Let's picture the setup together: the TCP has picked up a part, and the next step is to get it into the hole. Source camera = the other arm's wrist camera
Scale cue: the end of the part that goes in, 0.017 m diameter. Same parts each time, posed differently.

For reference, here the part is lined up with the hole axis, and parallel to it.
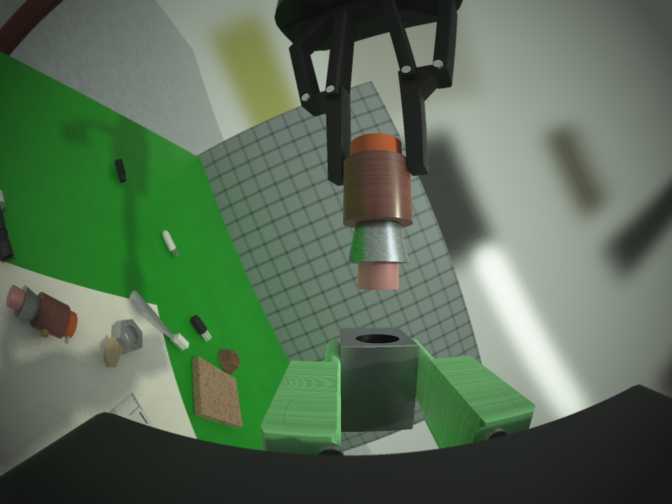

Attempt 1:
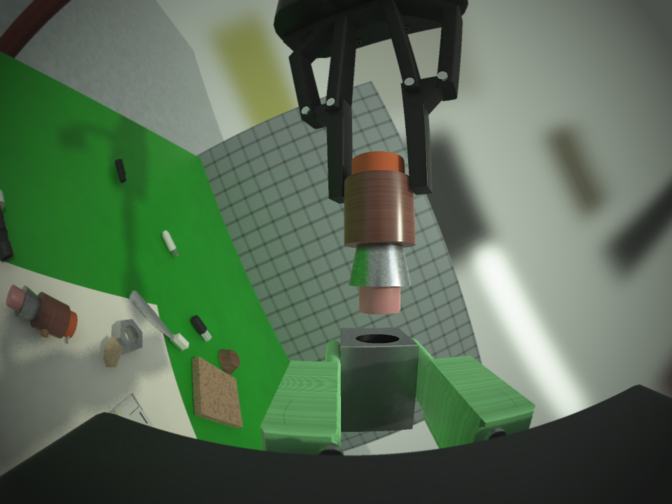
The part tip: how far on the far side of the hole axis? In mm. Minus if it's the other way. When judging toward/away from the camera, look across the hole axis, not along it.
-1.7
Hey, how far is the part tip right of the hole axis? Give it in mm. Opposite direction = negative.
0.6
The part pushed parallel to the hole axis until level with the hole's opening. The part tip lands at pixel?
[378, 339]
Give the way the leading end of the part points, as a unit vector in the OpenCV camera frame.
[-0.01, 1.00, -0.09]

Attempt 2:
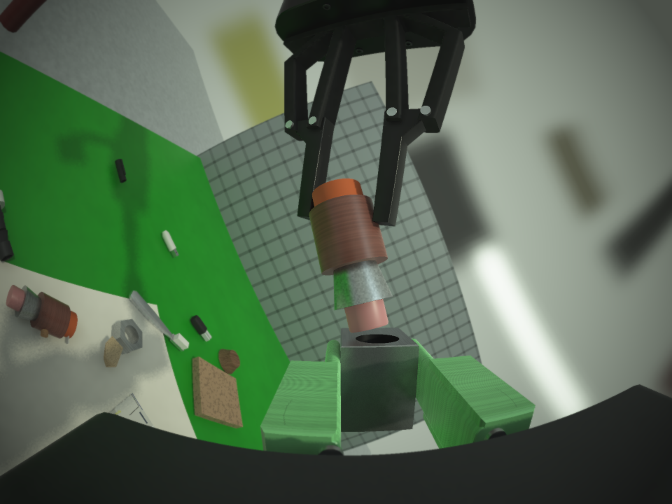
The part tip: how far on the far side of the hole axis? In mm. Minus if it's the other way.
1.7
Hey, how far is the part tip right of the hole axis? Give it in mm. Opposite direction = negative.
-3.5
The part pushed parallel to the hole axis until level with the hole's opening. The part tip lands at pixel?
[369, 337]
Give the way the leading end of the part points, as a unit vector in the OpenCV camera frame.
[0.22, 0.95, -0.21]

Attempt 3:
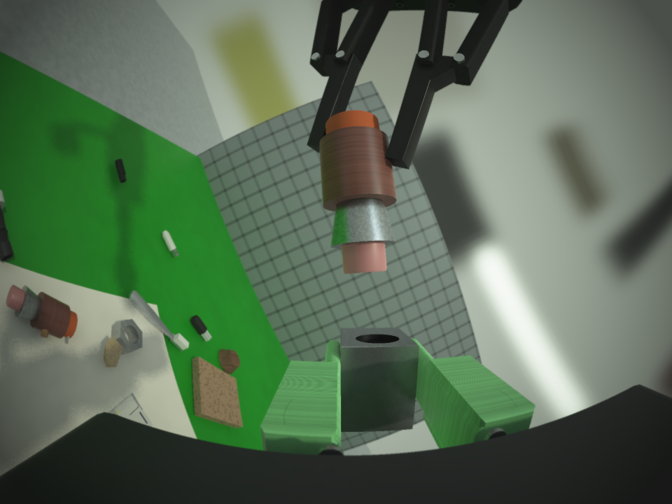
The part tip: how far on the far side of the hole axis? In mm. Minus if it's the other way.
-7.4
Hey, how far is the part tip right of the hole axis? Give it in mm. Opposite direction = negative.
-5.3
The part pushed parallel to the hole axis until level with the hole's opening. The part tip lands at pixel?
[364, 342]
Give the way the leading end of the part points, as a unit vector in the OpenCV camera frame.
[0.07, 0.99, -0.08]

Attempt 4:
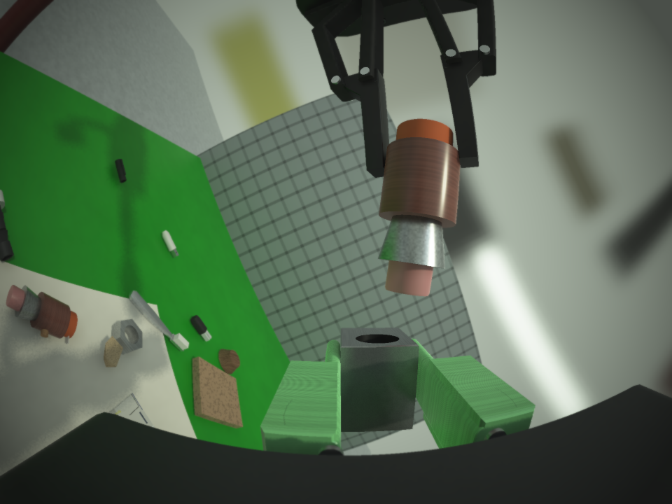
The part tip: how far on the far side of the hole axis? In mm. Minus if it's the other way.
-11.3
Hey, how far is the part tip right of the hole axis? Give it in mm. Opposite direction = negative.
11.4
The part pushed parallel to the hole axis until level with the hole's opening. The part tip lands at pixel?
[405, 344]
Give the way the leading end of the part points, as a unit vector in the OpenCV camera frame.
[-0.15, 0.99, -0.02]

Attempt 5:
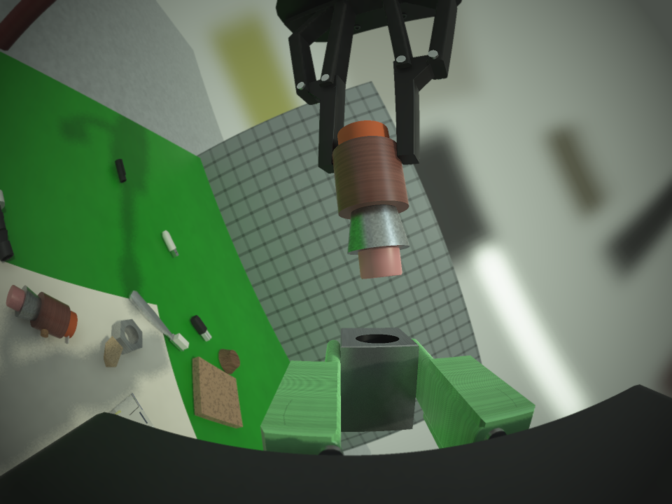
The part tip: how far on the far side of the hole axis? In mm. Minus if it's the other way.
-3.6
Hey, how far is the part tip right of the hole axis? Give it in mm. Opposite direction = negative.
1.3
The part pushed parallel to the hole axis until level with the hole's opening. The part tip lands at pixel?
[380, 340]
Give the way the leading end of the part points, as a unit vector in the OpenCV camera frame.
[0.10, 0.99, -0.12]

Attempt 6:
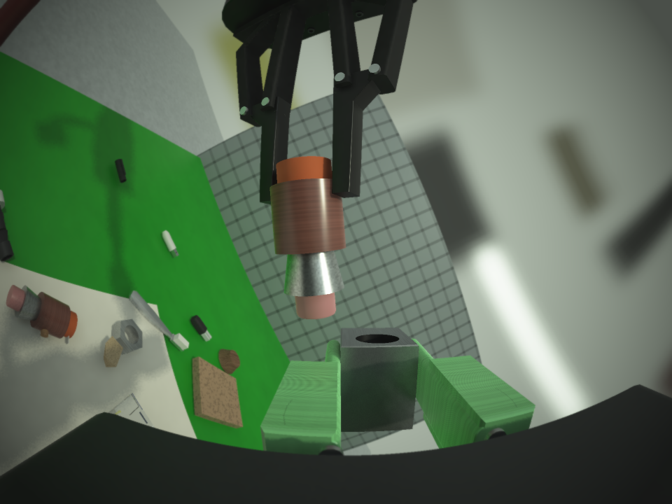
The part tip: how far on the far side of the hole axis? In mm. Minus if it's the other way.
3.8
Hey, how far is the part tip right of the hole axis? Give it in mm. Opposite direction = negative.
-26.1
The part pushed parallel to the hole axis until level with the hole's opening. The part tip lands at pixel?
[316, 336]
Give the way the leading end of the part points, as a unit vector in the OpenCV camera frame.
[0.08, 0.99, 0.08]

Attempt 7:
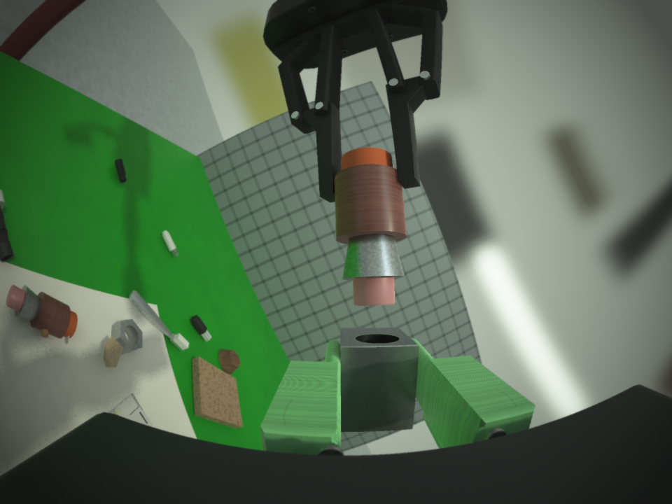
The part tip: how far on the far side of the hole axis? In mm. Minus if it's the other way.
-2.2
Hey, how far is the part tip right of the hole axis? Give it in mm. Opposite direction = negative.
-1.6
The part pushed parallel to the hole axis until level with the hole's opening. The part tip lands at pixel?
[373, 339]
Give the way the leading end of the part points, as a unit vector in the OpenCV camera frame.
[0.03, 0.99, -0.15]
